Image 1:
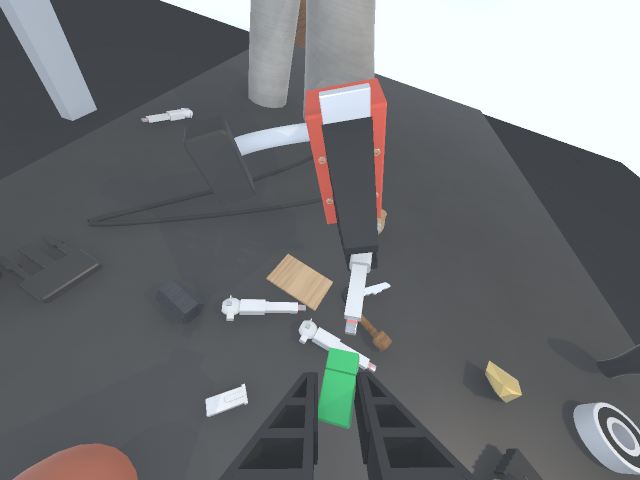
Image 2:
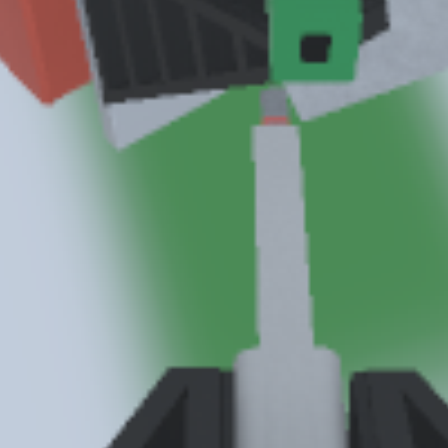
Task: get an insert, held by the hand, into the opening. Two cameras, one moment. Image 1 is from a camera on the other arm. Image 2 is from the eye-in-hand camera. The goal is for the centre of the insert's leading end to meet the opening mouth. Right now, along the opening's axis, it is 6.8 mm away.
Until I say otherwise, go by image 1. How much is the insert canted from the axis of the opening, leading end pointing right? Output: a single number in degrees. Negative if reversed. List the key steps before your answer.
Leading end at (350, 333)
30 mm back along its center line: (359, 270)
If it were straight, that would be at (360, 270)
The difference has a component of 0.9 px left
At about 2.12 px/mm, that's 0.9 / 2.12 = 0.4 mm
Its rear end leans asin(0.4 / 30) = 1° that way, so its leading end points right
So: 1
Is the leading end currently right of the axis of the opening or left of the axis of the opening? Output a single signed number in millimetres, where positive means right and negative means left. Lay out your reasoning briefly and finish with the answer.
Leading end at (350, 333), opening at (344, 353)
Gap along the axis ≈ 6.8 mm
Pushed straight in, it lands at (347, 351)
Its miss has a component of 2.2 px right
Scale that way ≈ 2.52 px/mm
Offset = 2.2 / 2.52 = 0.9 mm
So: 0.9
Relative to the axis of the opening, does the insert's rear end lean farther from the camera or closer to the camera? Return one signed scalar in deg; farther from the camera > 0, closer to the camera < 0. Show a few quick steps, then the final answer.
Leading end at (350, 333)
30 mm back along its center line: (359, 270)
If it were straight, that would be at (360, 270)
The difference has a component of 0.1 px farther from the camera
At about 1.03 px/mm, that's 0.1 / 1.03 = 0.1 mm
Its rear end leans asin(0.1 / 30) = 0° that way
So: 0
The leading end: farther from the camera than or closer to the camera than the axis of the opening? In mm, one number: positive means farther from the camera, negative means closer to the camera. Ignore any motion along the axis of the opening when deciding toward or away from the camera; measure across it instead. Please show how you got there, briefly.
Image 1: leading end at (350, 333), opening at (344, 353)
Image 2: leading end at (273, 101), opening at (315, 48)
Let g be the gap along the axis, d the offset away from image 1's camera, and s the offset to the right in image 1
s ≈ 0.9 mm
In image 1 it looks 7.7 mm out along the axis: 0.98 g - 0.19 d = 7.7
In image 2 it looks -5.3 mm across the axis (right is positive): 1.0 d - 0.01 s = -5.3
Solving: g = 6.8 mm, d = -5.3 mm
So: -5.3
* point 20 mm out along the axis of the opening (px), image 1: (352, 307)
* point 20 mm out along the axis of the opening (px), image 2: (328, 194)
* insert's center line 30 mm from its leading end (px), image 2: (286, 361)
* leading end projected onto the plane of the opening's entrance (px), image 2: (271, 55)
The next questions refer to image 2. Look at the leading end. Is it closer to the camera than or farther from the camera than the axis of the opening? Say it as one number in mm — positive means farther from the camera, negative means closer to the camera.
0.9
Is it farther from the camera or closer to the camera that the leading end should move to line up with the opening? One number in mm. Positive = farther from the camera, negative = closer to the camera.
-0.9
